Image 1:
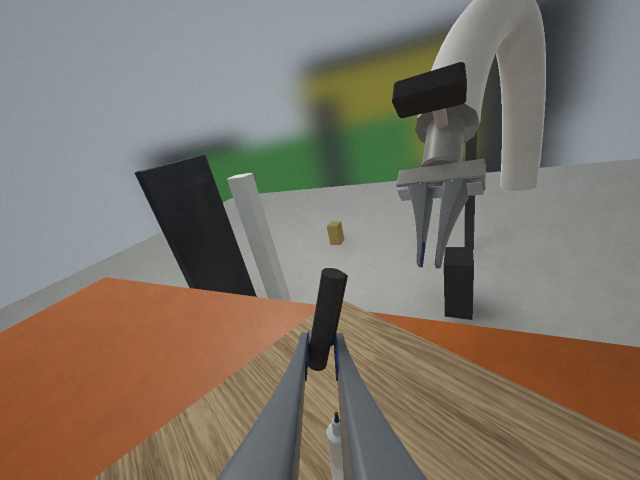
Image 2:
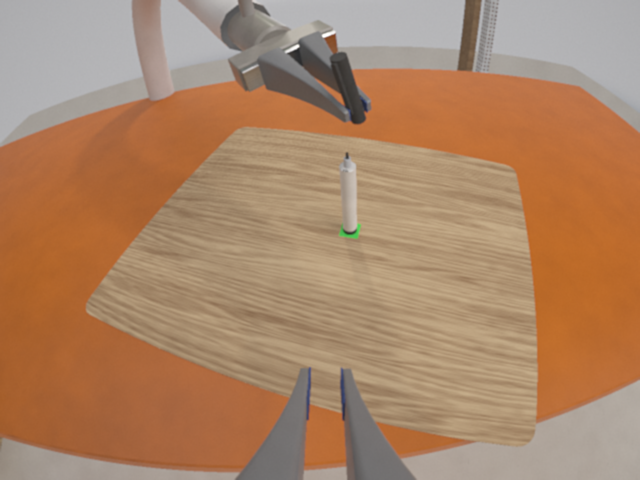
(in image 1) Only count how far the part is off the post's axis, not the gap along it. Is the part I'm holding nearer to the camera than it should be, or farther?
It's farther than it should be.
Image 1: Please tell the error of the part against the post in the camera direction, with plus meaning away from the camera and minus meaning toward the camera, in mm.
+5.7 mm
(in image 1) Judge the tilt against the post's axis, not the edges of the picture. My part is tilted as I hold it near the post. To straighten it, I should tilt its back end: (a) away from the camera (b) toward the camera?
a
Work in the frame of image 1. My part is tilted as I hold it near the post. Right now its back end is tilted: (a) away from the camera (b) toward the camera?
b
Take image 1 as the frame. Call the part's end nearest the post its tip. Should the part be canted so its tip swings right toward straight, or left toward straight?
Right
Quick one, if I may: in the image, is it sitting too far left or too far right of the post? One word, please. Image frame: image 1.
left
